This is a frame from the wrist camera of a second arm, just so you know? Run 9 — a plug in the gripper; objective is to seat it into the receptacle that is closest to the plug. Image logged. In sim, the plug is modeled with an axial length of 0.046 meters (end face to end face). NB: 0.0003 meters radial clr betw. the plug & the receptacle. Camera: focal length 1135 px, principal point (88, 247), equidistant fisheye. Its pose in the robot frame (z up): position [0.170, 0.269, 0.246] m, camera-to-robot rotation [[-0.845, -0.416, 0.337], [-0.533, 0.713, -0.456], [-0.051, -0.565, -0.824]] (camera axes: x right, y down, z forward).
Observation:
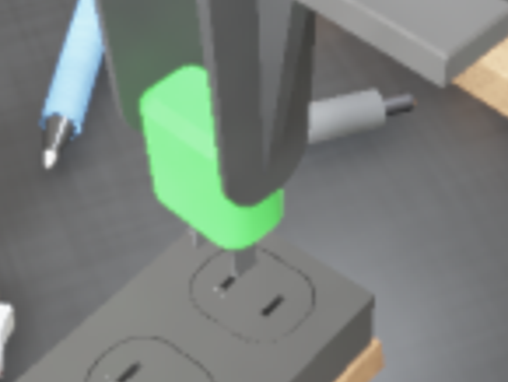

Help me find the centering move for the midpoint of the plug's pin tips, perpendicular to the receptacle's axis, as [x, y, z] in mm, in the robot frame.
[-4.5, -2.8, 0.6]
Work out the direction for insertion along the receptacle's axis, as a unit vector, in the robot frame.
[-0.16, 0.04, -0.99]
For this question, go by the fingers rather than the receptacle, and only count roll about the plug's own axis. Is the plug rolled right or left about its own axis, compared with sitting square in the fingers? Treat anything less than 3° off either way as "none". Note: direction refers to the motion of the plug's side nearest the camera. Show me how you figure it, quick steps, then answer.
Across its tip, its midline runs from (214, 263) to (235, 247)
Square in the fingers, that would run from (214, 263) to (235, 247)
So it's rolled about 0°
Answer: none
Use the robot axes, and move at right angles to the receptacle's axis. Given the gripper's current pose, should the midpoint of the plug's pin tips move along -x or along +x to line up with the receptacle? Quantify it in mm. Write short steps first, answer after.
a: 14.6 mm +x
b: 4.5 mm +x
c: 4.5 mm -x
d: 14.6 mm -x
Move right ≈ 5.3 mm, along [-0.84, -0.54, 0.11]
Move to the far side ≈ -0.1 mm, along [0.53, -0.84, -0.11]
x: 5.3 × -0.84 + -0.1 × 0.53 = -4.5 mm
Answer: c
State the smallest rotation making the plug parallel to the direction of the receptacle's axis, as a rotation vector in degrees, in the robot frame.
[0, 0, 0]
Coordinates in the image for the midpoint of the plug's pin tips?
(225, 255)
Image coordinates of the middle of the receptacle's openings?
(252, 292)
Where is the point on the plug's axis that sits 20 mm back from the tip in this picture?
(218, 194)
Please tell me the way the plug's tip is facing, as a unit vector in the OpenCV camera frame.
[0.16, 0.65, 0.74]
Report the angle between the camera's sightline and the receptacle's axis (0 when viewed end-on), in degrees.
38
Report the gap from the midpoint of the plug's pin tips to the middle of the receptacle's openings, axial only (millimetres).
14.0
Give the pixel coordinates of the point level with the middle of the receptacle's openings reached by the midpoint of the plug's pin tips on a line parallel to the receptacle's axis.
(229, 294)
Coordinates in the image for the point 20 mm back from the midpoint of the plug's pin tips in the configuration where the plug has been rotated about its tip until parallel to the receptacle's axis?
(218, 194)
